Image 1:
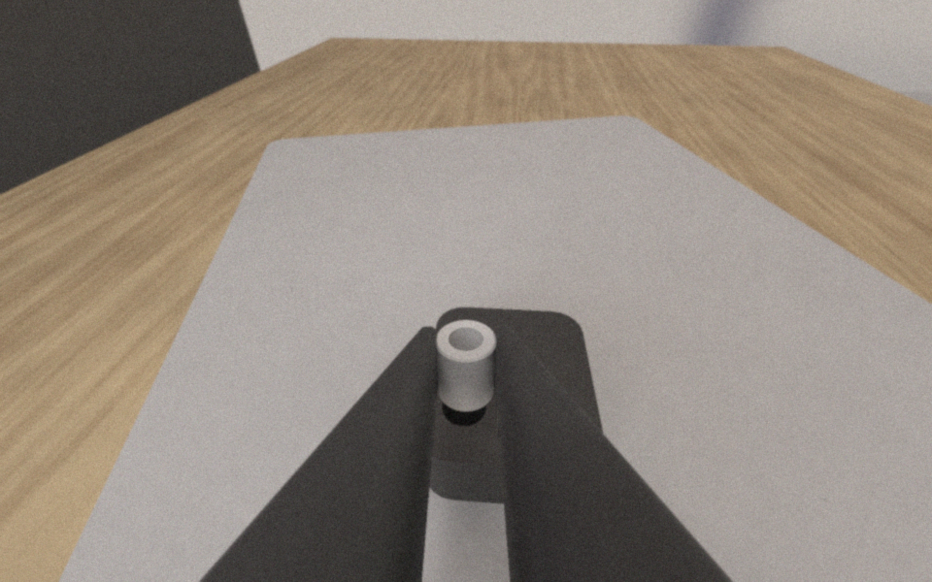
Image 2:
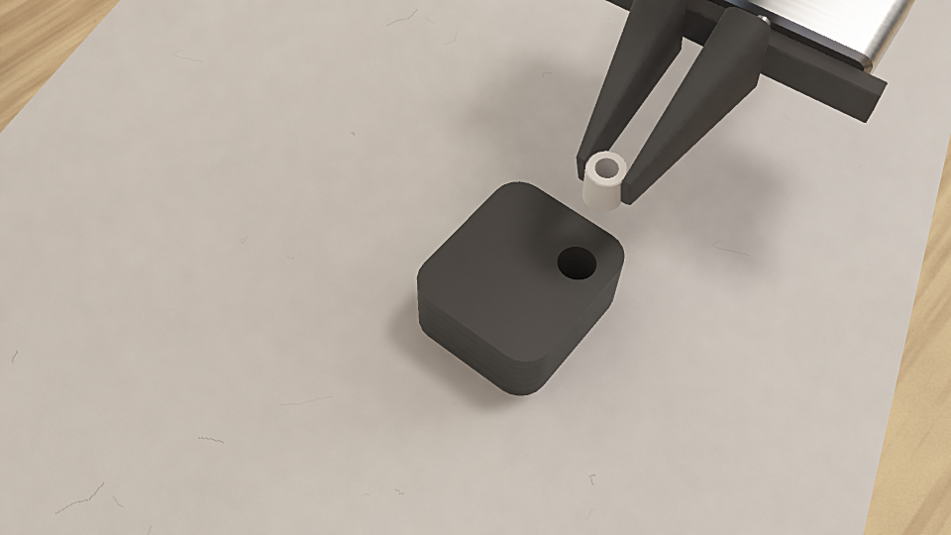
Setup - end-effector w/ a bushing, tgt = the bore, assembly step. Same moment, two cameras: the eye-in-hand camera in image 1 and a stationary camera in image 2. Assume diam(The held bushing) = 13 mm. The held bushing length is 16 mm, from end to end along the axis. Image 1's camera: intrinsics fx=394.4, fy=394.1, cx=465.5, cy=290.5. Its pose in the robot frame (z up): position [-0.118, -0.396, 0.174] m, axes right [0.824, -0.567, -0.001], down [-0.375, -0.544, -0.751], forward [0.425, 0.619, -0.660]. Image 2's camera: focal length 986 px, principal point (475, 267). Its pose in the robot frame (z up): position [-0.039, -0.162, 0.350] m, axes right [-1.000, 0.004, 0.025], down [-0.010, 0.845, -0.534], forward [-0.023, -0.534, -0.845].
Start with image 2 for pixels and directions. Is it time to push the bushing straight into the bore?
Not yet. Tilt the bushing's tail end 5.6° away from the camera, pivoting on its lower end. Move the bushing 4 mm left and 11 mm towards the camera. Then push it straight in.
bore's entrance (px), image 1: (464, 405)
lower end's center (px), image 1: (466, 388)
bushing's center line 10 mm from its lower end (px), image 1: (465, 357)
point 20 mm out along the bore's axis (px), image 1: (463, 364)
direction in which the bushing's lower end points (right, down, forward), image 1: [0.00, 0.81, 0.58]
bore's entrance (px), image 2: (576, 263)
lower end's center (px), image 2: (602, 194)
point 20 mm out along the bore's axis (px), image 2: (583, 229)
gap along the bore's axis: 26 mm
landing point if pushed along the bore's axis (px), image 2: (592, 239)
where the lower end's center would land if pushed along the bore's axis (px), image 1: (466, 442)

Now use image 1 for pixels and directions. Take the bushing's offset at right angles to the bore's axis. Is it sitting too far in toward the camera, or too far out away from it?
Too far in toward the camera
